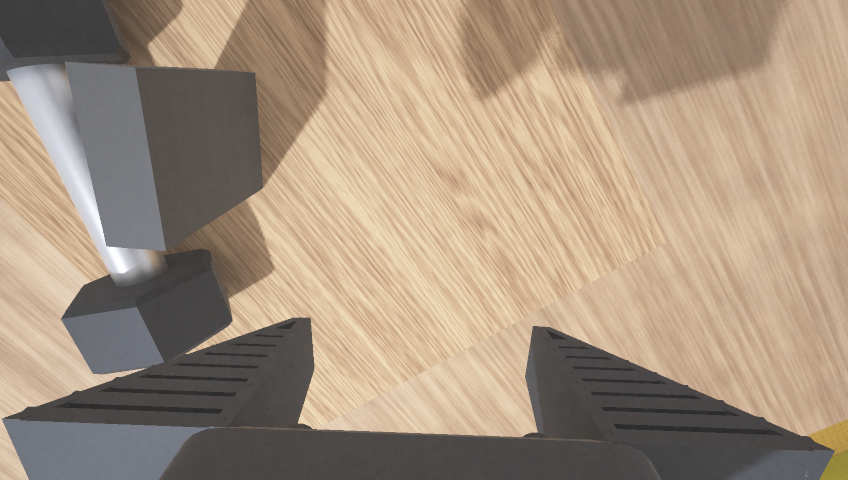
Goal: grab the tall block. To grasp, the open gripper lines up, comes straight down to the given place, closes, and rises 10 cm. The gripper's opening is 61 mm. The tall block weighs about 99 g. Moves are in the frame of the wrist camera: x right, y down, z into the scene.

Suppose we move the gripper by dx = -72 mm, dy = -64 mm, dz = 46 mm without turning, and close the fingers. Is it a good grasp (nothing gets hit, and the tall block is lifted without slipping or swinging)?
No.

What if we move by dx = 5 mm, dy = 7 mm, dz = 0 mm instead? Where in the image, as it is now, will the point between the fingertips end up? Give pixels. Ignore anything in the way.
(437, 371)

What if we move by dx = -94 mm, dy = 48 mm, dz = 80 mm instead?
(225, 405)

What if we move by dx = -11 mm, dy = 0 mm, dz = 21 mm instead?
(387, 331)

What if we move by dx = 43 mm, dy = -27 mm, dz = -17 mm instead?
(600, 254)

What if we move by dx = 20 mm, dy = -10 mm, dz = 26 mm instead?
(478, 297)

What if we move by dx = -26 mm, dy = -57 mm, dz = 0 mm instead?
(327, 147)
